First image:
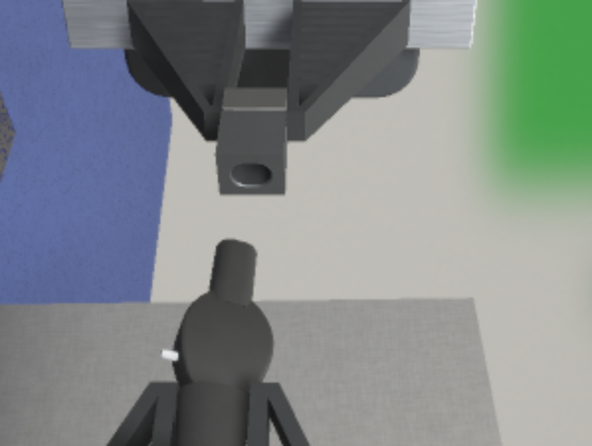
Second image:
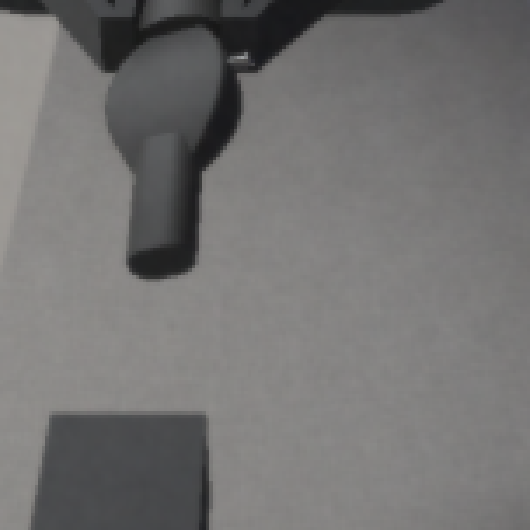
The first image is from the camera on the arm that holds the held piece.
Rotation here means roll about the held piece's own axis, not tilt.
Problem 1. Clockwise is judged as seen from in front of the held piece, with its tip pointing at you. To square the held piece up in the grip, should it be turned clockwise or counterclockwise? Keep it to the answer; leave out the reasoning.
Clockwise
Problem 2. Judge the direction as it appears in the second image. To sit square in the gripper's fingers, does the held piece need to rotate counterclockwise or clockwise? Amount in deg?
Clockwise, 19°
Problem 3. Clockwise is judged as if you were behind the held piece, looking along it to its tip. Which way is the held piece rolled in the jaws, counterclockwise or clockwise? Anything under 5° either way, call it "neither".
Clockwise
